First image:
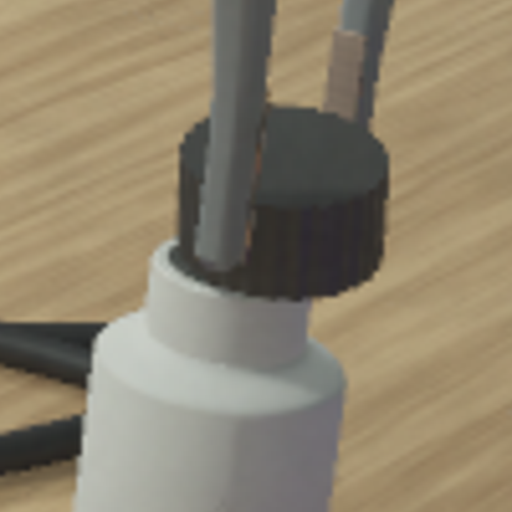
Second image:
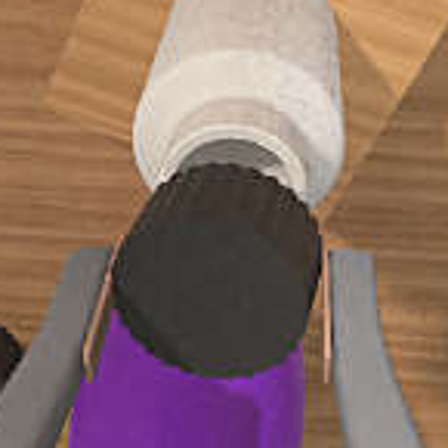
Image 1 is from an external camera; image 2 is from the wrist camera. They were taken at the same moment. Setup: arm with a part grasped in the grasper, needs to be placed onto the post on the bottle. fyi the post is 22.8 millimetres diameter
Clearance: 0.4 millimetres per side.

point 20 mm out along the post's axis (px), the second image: (223, 268)
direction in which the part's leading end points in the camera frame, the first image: [-0.02, 0.94, 0.34]
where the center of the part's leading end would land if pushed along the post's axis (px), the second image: (233, 226)
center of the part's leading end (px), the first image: (279, 246)
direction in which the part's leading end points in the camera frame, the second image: [0.16, -0.49, 0.86]
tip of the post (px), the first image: (233, 265)
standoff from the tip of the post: 4.8 mm
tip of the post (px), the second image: (233, 191)
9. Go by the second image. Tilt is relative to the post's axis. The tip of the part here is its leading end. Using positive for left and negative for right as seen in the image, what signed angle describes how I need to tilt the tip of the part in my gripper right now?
9.6°
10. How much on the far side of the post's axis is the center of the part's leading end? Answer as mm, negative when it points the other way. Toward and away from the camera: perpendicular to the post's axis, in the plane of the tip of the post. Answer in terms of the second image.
6.4
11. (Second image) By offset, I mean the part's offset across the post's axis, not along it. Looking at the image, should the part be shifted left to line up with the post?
Yes
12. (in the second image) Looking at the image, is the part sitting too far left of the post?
No
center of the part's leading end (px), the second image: (231, 244)
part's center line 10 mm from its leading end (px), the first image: (283, 182)
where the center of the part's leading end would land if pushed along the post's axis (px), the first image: (274, 278)
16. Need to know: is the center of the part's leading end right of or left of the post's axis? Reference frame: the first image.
right
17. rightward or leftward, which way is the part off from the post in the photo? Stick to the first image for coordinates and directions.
rightward
